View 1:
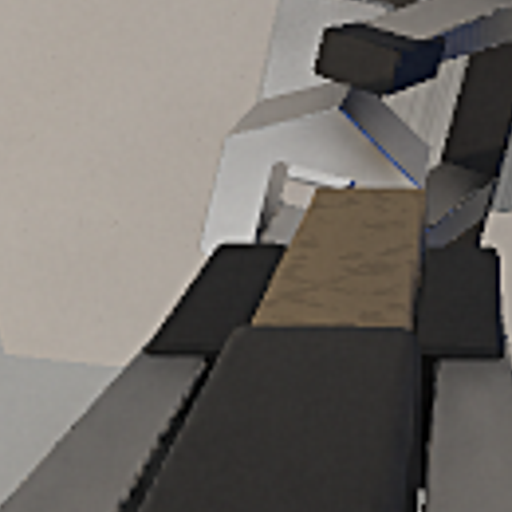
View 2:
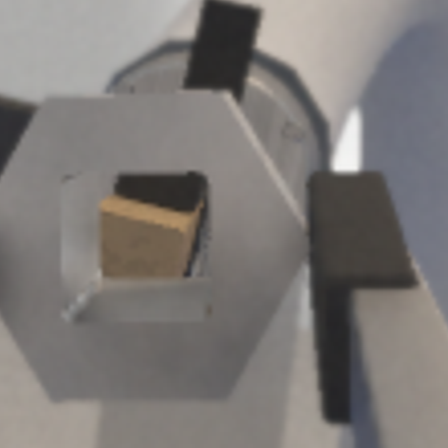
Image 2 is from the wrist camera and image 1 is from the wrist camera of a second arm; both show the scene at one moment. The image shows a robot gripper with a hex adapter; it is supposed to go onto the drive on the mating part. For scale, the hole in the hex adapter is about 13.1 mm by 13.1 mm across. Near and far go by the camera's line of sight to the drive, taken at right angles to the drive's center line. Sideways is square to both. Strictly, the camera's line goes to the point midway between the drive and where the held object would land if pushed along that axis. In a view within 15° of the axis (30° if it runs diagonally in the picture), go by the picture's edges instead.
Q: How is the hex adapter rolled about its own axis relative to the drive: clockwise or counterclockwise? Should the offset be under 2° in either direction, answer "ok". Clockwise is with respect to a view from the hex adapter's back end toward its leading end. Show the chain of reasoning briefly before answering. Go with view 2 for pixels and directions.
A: Across its leading end, its midline runs from (26, 219) to (295, 215)
Matched to the drive, that would run from (29, 185) to (291, 249)
So it's rolled about 15° counterclockwise
Answer: Counterclockwise

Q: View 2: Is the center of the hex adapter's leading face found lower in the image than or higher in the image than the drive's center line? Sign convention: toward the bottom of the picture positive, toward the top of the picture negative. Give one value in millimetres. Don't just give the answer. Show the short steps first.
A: Leading end at (160, 217), drive at (124, 267)
Gap along the axis ≈ 24.7 mm
Pushed straight on, it lands at (175, 198)
Its miss has a component of 68.9 px toward the top of the picture
Scale that way ≈ 7.93 px/mm
Offset = 68.9 / 7.93 = 8.7 mm
Answer: -8.7

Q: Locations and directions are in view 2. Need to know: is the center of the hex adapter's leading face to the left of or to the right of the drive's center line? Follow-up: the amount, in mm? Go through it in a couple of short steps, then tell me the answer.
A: Leading end at (160, 217), drive at (124, 267)
Gap along the axis ≈ 24.7 mm
Pushed straight on, it lands at (175, 198)
Its miss has a component of 50.2 px right
Scale that way ≈ 7.9 px/mm
Offset = 50.2 / 7.9 = 6.4 mm
Answer: Right, 6.4 mm
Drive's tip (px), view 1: (371, 241)
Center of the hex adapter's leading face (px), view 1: (310, 219)
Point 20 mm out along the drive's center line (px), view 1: (383, 198)
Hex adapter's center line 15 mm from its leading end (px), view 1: (322, 192)
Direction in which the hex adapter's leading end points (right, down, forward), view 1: [0.00, 0.21, -0.98]
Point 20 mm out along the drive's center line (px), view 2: (106, 291)
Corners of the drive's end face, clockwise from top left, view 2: (87, 206), (185, 230), (161, 328), (64, 304)
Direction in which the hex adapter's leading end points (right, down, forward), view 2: [0.04, 0.00, 1.00]
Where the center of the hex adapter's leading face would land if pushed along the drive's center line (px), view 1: (284, 276)
